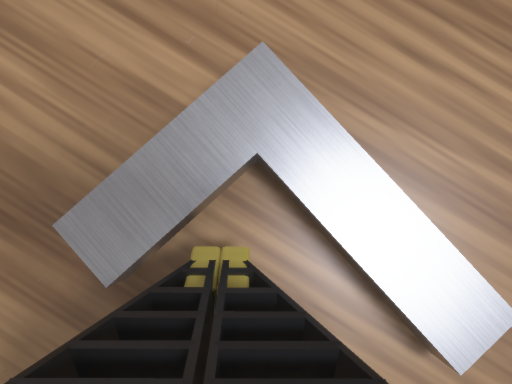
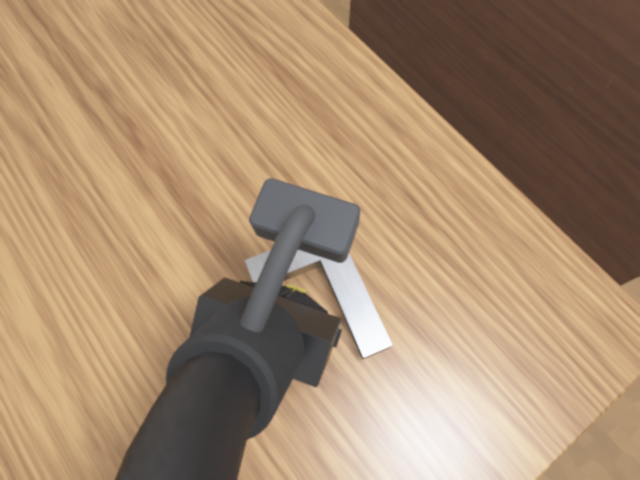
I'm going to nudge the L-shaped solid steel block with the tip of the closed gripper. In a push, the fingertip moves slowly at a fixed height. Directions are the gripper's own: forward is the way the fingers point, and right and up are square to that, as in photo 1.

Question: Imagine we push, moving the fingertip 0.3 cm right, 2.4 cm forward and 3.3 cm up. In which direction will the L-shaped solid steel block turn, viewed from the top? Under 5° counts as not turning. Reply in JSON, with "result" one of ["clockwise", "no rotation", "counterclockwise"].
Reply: {"result": "clockwise"}

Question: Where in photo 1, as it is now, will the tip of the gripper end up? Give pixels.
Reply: [233, 134]

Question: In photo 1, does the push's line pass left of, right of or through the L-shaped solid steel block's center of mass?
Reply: Left of it

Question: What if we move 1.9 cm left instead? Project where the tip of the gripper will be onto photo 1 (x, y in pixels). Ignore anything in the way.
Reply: [164, 260]

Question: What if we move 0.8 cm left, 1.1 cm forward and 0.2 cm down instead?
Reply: [202, 245]
